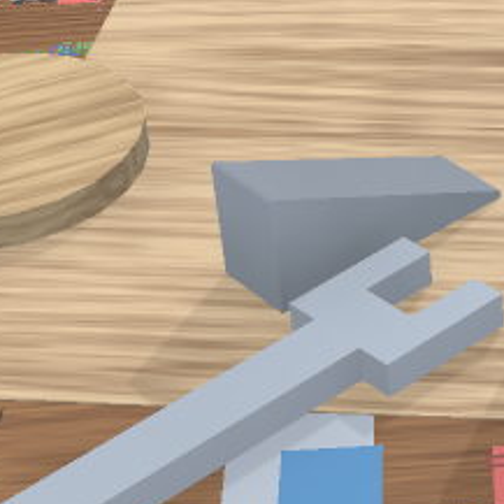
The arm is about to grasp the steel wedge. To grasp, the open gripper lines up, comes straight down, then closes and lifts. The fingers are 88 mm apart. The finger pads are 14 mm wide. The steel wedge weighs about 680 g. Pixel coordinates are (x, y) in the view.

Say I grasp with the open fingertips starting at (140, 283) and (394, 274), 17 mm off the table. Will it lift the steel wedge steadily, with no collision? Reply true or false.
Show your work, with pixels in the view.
Way in: clear.
The fingers overlap it by 30 mm from their tips.
They meet a corner or a slope.
That's too steep for friction to hold.
Answer: false
